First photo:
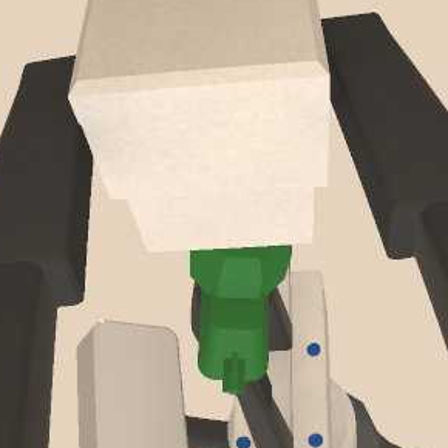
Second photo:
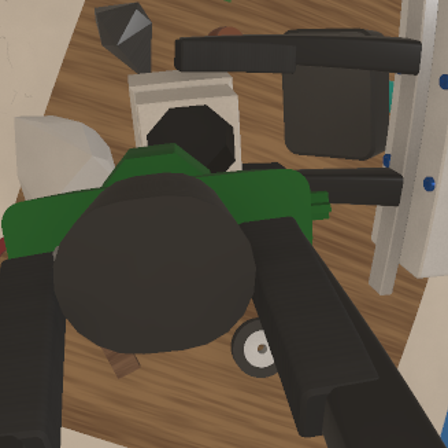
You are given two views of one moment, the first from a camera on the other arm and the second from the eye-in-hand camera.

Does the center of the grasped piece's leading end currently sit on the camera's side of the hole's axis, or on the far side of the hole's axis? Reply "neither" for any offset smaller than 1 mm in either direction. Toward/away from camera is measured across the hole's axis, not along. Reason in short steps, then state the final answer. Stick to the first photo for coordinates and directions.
The first photo: tip at (243, 221), hole at (229, 182)
The second photo: tip at (159, 191), hole at (191, 148)
Let g be the gap along the axis, d the offset away from the first photo's camera, and s the offset to the right in the first photo
s ≈ 1.3 mm
In the first photo it looks 8.1 mm out along the axis: 0.58 g - 0.81 d + 0.01 s = 8.1
In the second photo it looks -9.0 mm across the axis (right is positive): -0.93 d - 0.36 s = -9.0
Solving: g = 26.8 mm, d = 9.2 mm
So: far side

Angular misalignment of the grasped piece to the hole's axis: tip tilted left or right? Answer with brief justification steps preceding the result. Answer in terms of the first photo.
Tip at (243, 221)
30 mm back along its center line: (234, 283)
If it were straight, that would be at (252, 288)
The difference has a component of 17.3 px left
At about 4.27 px/mm, that's 17.3 / 4.27 = 4.1 mm
Its rear end leans asin(4.1 / 30) = 8° that way, so its tip points right
So: right
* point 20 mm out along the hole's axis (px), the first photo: (239, 245)
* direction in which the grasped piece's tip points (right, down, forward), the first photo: [0.00, -0.59, -0.81]
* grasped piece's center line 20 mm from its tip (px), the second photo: (157, 218)
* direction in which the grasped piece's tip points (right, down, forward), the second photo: [0.06, -0.44, 0.90]
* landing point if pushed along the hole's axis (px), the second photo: (153, 153)
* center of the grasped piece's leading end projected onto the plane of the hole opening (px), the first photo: (230, 135)

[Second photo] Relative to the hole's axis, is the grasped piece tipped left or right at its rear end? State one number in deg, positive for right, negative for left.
-2

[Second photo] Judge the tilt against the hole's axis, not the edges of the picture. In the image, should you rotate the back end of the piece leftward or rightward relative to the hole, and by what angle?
Rightward, 2°
